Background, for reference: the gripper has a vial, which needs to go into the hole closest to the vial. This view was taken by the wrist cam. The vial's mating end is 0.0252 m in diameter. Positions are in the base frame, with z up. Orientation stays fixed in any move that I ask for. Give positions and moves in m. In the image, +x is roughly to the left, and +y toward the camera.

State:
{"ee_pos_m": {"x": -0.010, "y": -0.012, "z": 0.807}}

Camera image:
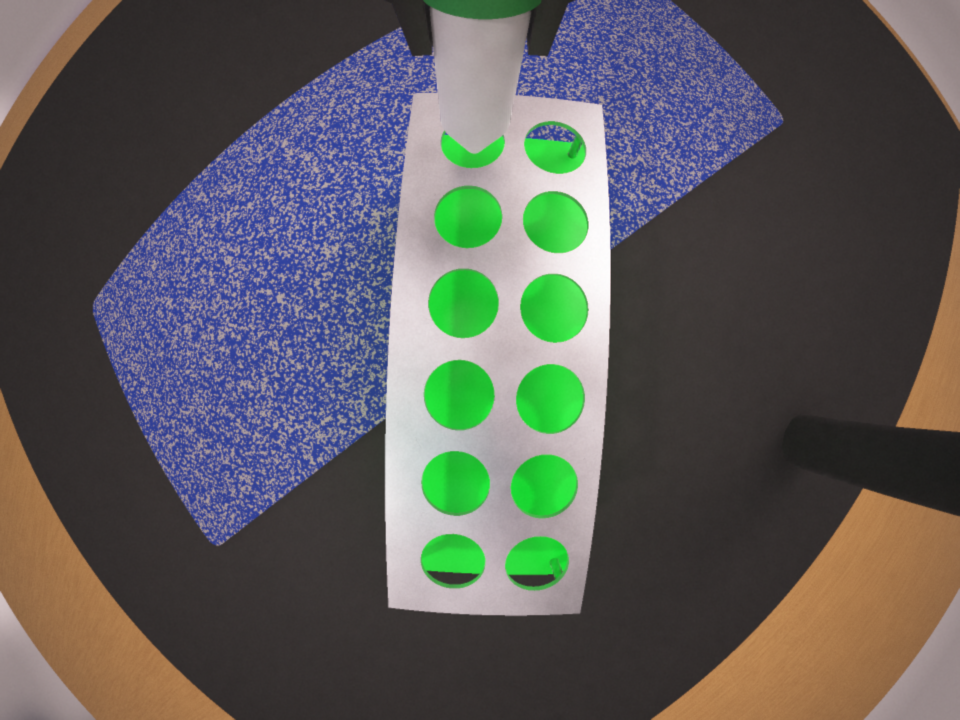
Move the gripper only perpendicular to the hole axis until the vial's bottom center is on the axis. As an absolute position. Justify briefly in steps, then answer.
Now at {"x": -0.010, "y": -0.012, "z": 0.807}
Move by {"x": 0.001, "y": -0.004, "z": 0.000}
x: -0.010 + 0.001 = -0.009
y: -0.012 - 0.004 = -0.016
z: 0.807 + 0.000 = 0.807
So: {"x": -0.009, "y": -0.016, "z": 0.807}

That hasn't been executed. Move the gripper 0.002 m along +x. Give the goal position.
{"x": -0.008, "y": -0.012, "z": 0.807}
